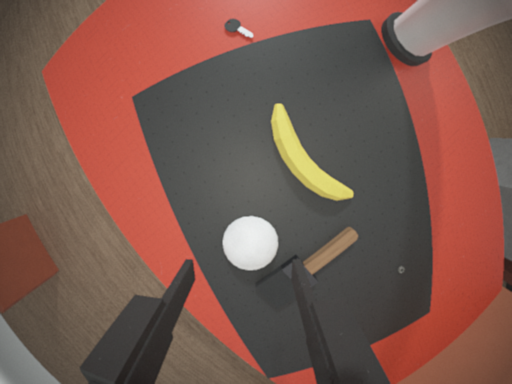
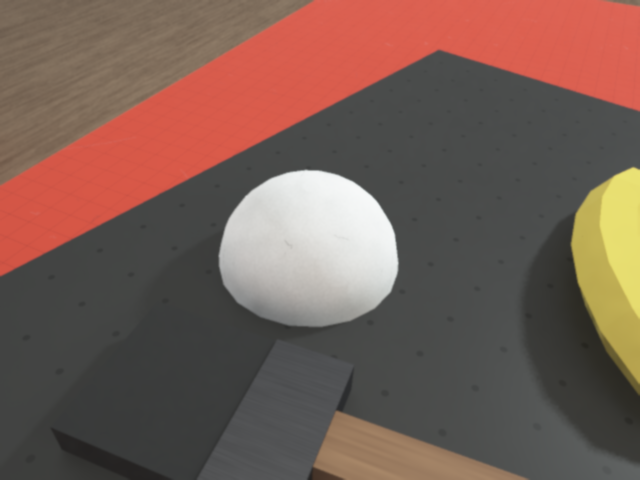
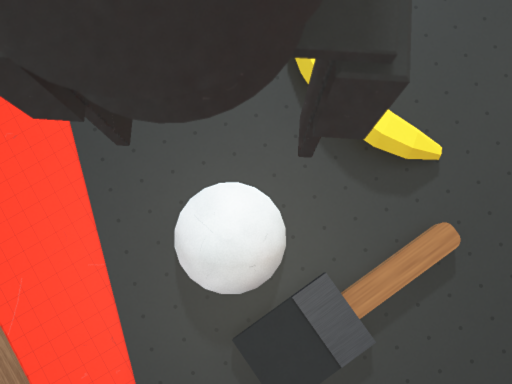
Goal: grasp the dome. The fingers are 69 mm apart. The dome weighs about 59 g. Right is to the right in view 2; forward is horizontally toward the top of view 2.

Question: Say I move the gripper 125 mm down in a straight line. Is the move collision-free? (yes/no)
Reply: yes
